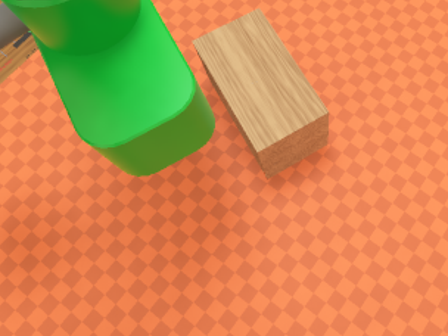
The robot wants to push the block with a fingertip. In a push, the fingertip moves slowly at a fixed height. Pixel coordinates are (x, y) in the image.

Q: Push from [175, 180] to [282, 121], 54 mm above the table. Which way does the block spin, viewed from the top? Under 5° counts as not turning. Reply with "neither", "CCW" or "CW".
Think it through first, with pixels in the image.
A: In the image, it goes mostly right.
The center of mass is at [263, 95]. Projected to the push's height, it's at [259, 80].
The push's line passes below the center of mass.
Pushing right, below the center of mass, turns it counterclockwise.
Answer: CCW
